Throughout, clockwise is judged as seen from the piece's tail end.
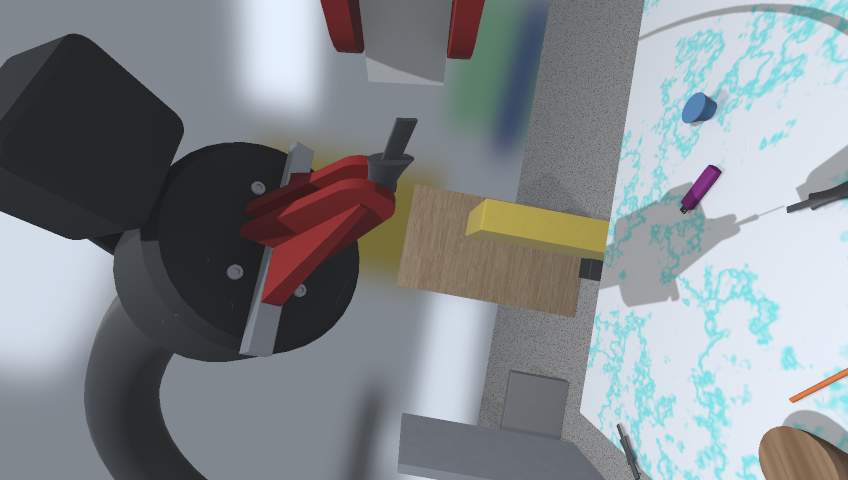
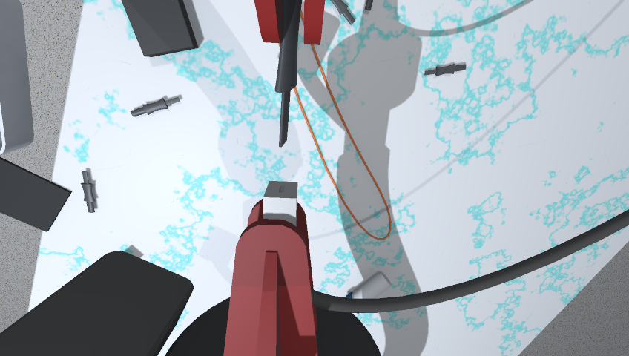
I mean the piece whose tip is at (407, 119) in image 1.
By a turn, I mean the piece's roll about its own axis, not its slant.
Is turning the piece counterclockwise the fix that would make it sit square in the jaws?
Yes

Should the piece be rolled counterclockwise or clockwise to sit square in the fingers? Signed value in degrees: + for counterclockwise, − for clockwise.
15.2

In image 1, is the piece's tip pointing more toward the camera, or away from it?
Toward
